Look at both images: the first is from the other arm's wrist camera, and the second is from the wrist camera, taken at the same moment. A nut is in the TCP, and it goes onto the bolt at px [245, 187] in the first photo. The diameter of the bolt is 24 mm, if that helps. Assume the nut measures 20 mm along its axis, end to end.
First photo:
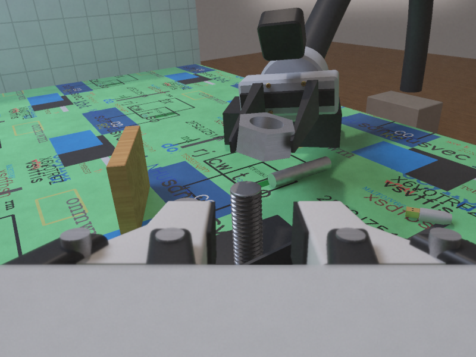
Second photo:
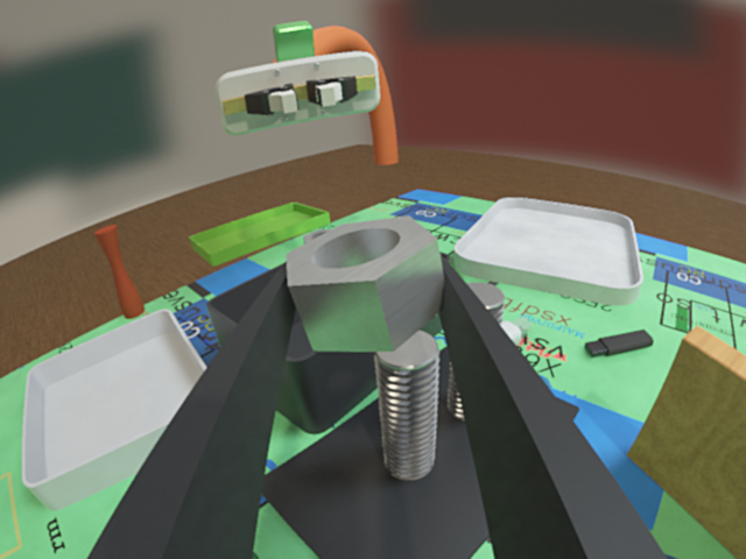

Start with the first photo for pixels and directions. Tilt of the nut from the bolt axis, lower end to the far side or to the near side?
far side
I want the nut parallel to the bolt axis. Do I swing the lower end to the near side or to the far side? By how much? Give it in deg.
near side, 2°
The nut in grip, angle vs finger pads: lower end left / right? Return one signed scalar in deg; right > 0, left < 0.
-13
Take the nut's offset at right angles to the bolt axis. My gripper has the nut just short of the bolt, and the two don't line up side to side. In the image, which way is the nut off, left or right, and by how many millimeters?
Right, 13.5 mm
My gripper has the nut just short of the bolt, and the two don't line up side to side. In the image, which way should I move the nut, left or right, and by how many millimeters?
Left, 13.5 mm
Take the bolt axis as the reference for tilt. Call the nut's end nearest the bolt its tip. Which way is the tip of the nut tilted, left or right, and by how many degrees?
Left, 9 degrees
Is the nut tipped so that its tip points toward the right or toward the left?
Its tip points toward the left.
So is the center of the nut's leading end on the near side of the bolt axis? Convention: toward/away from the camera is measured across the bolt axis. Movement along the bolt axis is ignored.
no
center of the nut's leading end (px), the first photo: [262, 148]
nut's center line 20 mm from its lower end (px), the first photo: [266, 123]
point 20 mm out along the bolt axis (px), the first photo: [244, 163]
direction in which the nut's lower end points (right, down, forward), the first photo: [-0.10, 0.87, 0.48]
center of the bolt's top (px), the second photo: [406, 346]
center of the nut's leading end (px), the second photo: [372, 309]
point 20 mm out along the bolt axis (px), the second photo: [404, 298]
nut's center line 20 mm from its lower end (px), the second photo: [355, 247]
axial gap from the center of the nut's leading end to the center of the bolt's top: 25.8 mm
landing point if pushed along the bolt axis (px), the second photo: [378, 375]
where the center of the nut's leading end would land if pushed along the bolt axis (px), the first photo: [263, 180]
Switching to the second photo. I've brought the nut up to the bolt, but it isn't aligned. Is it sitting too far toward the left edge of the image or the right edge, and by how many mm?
The left edge, 10.1 mm
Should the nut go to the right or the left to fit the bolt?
It should go to the right.
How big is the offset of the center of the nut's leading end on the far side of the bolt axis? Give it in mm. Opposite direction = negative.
-14.7
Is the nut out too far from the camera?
No
